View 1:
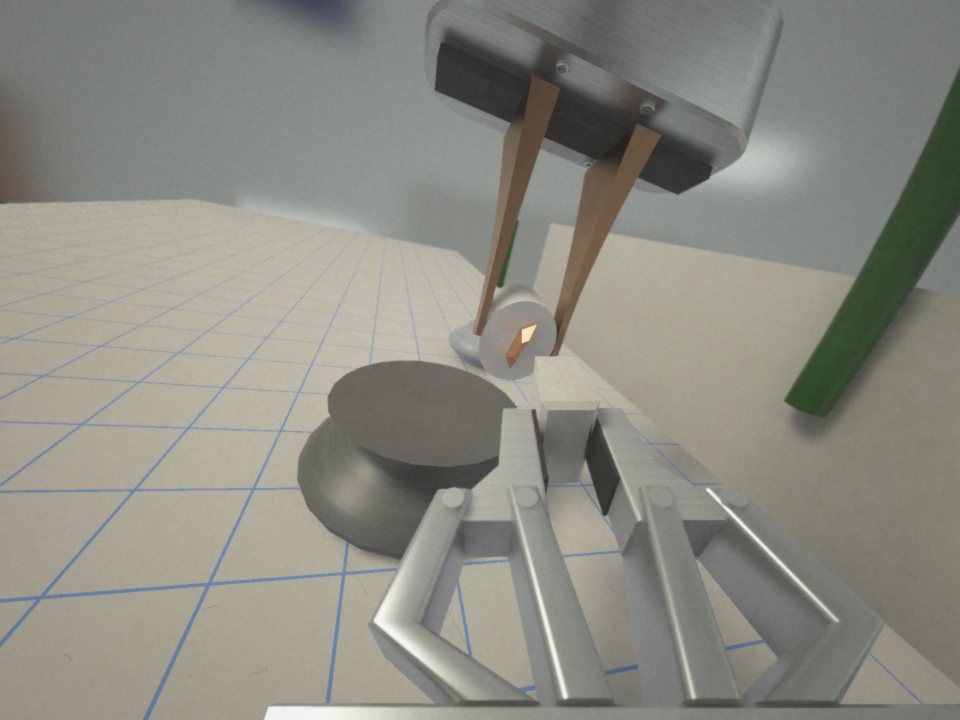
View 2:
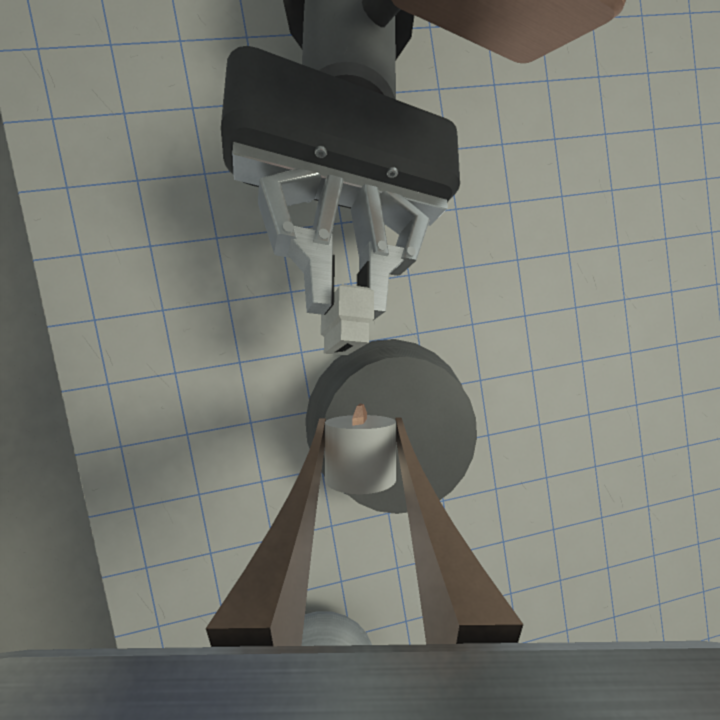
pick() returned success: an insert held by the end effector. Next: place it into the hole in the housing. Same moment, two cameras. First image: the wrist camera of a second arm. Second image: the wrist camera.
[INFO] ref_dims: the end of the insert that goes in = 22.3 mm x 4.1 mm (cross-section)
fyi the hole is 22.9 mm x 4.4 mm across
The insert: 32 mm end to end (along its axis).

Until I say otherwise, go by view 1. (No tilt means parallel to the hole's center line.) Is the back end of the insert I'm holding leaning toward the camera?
No.
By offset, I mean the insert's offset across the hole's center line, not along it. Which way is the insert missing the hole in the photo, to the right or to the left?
It's missing it to the left.
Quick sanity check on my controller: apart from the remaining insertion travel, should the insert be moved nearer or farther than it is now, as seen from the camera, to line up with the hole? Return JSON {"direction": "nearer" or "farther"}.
{"direction": "farther"}
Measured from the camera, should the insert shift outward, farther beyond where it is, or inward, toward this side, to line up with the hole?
Outward
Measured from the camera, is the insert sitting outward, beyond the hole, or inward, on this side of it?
Inward
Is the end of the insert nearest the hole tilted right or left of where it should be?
right
